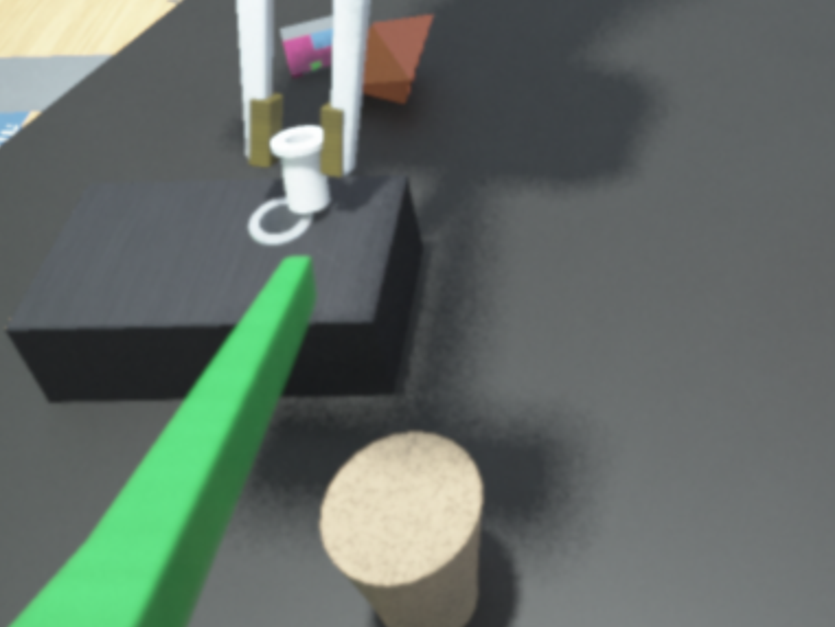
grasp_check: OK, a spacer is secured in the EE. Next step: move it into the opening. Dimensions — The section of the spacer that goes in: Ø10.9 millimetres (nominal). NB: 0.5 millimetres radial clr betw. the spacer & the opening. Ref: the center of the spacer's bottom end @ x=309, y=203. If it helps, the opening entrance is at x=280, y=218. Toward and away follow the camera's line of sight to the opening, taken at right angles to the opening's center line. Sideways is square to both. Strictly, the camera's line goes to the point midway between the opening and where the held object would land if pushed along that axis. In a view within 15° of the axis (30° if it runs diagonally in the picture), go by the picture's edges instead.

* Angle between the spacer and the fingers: 10°
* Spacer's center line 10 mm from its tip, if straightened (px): x=301, y=177
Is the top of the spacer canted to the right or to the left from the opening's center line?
Right
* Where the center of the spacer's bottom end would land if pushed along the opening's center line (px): x=310, y=207
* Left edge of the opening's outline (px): x=258, y=226
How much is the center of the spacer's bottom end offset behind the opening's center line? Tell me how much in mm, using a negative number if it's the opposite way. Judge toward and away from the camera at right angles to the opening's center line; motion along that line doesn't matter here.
0.3
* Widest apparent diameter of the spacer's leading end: 41 px
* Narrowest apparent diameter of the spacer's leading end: 17 px
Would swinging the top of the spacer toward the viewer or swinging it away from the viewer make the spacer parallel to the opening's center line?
Toward
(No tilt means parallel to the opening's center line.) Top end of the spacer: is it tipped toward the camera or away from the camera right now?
away
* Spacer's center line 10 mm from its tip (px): x=304, y=170
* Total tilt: 18°
